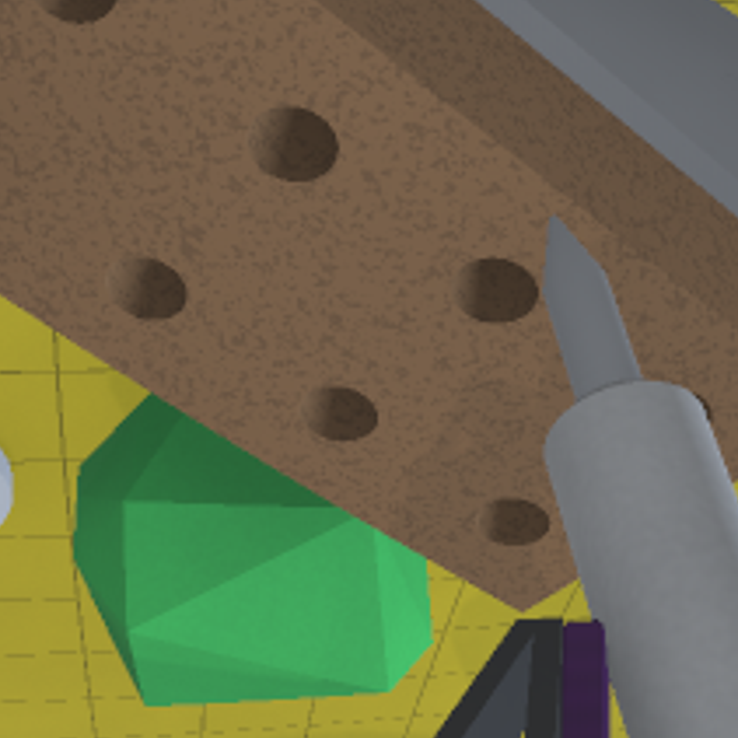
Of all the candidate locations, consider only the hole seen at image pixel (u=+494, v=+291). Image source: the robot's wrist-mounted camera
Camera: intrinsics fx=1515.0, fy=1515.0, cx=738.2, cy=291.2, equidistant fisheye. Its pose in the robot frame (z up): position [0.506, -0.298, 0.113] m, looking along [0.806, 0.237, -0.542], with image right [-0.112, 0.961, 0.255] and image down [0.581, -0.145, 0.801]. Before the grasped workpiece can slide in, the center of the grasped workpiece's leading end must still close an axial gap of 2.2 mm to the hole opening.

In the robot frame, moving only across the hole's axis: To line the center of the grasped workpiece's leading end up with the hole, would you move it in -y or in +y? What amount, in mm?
-y, 5.2 mm
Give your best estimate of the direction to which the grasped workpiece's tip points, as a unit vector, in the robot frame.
[0.14, -0.03, -0.99]
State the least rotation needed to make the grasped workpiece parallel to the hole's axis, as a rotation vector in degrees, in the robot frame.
[15, -4, 2]
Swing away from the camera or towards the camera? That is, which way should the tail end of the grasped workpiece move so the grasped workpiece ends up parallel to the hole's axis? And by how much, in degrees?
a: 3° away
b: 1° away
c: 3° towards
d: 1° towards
c
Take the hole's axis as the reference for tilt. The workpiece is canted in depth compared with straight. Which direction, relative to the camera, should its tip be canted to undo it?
Away from the camera
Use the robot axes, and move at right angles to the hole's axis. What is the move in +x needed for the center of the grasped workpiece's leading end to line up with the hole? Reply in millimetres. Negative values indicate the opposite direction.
+9.7
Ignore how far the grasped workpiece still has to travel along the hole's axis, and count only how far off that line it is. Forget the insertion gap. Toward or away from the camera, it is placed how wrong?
Too much toward the camera
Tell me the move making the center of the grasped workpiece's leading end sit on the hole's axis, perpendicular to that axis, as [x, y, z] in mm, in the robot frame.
[9.7, -5.2, 1.0]
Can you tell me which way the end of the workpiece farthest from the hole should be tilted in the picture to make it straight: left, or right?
Left
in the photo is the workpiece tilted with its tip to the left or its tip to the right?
left
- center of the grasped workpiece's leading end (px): [553, 219]
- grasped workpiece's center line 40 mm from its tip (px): [698, 654]
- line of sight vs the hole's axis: 42°
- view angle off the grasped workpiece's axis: 45°
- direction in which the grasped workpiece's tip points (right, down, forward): [-0.30, -0.70, 0.64]
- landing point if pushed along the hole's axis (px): [554, 201]
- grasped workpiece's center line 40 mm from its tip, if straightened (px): [531, 646]
